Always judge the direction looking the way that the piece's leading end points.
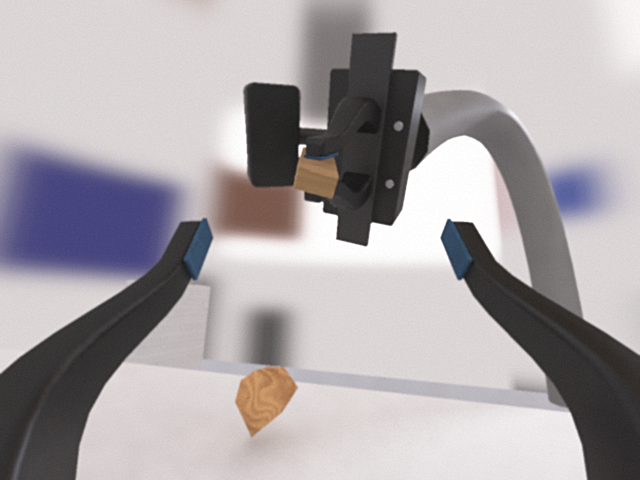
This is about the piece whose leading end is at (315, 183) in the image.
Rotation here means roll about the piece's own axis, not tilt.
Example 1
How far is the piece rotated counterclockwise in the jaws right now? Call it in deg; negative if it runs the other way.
+13.0
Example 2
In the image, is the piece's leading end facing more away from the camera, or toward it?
toward
